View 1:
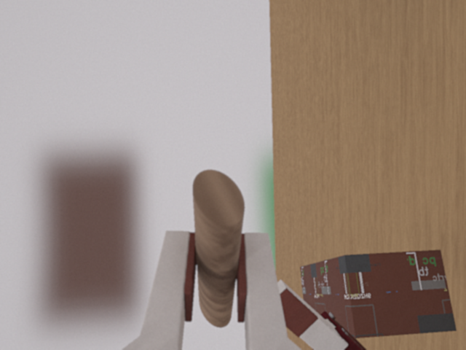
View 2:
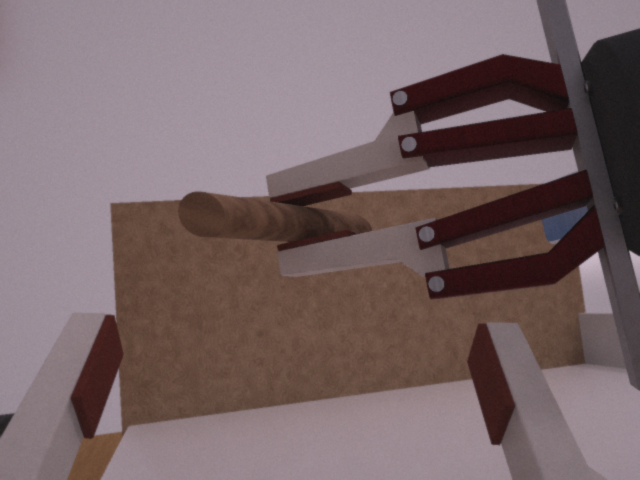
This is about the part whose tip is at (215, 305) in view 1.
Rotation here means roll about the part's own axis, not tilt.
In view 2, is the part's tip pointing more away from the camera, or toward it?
toward
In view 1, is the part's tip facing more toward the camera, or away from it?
away
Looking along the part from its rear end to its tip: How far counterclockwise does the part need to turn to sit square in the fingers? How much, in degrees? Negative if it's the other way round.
-27
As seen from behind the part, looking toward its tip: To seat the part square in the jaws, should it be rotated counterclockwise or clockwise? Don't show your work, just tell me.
clockwise
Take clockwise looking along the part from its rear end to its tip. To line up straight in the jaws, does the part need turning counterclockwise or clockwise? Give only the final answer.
clockwise
